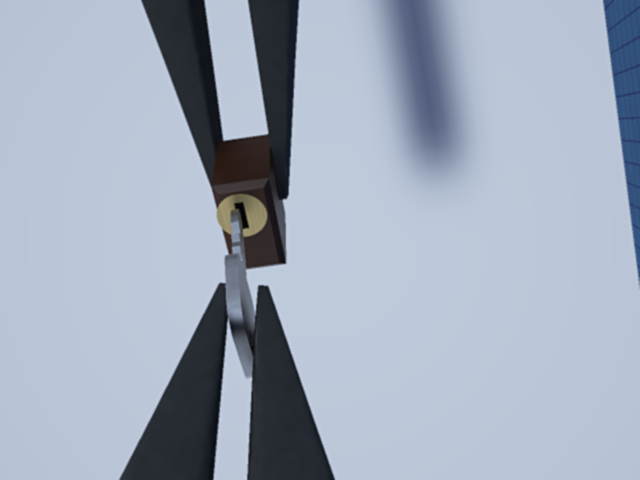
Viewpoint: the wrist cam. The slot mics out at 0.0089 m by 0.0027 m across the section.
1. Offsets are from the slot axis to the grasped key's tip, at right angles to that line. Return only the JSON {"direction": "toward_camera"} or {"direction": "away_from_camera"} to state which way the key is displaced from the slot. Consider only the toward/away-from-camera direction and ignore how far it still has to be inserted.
{"direction": "toward_camera"}
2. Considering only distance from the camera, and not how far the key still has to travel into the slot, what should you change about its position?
Move it farther from the camera
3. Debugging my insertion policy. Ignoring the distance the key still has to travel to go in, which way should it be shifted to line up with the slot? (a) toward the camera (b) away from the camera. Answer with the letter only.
b
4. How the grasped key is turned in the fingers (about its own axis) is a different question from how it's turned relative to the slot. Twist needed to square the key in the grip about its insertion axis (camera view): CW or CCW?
CW
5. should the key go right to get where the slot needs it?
yes
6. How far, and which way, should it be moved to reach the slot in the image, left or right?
1.7 mm right
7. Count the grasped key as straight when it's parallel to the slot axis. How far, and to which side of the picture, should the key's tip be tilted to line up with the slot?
5.9° to the right
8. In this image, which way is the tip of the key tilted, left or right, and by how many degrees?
Left, 5.9 degrees
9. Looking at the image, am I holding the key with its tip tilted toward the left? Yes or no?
Yes
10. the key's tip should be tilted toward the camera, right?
no
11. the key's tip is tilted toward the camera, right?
yes
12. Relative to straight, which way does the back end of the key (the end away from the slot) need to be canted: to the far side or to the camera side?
Camera side
